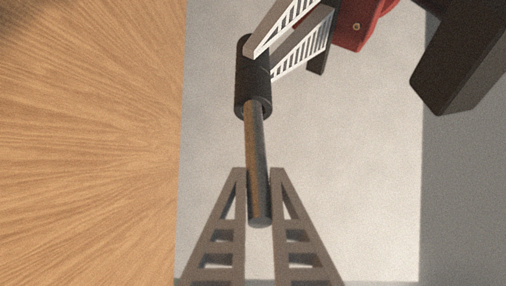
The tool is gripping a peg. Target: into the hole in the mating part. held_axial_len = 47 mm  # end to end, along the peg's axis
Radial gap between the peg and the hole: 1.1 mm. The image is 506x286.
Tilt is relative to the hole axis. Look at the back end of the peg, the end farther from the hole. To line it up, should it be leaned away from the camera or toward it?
Away

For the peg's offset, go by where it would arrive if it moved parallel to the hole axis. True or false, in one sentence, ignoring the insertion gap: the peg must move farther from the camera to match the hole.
True, it must move farther from the camera.

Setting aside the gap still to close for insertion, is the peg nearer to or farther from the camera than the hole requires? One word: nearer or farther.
nearer

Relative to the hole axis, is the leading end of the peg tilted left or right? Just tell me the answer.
Left

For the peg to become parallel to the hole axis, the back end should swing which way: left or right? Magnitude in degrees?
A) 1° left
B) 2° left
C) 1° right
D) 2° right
B

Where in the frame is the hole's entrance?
x=253, y=110

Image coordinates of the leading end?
x=252, y=106

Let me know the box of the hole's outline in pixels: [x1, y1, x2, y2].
[241, 102, 264, 118]

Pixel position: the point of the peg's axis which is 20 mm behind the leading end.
x=255, y=147

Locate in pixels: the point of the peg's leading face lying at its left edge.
x=243, y=107

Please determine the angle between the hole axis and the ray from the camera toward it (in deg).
47

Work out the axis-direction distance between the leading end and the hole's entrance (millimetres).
3.0

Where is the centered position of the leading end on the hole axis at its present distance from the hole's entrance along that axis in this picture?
x=253, y=116

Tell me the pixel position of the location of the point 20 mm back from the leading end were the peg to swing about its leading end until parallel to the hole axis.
x=252, y=149

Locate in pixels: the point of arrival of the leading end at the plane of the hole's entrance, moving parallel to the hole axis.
x=252, y=101
